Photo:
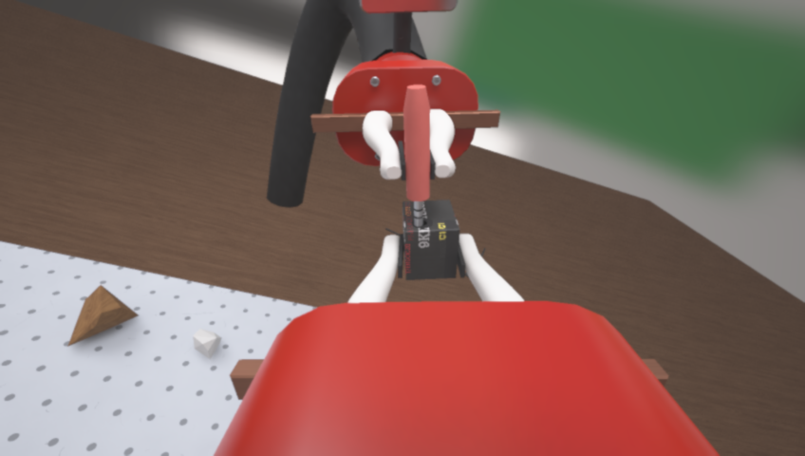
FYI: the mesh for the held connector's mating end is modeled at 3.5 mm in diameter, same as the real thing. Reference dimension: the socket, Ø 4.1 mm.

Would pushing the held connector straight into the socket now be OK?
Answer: No. Tilt the held connector's back end 2° away from the camera, pivoting on its tip. Shift the held connector 1.6 mm right and 2.0 mm away from the camera. Then guide it straight in.
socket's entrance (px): (422, 223)
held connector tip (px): (418, 225)
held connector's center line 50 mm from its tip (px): (416, 99)

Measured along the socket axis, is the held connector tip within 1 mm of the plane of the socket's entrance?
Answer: yes
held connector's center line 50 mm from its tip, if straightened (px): (418, 98)
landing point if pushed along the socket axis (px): (418, 225)
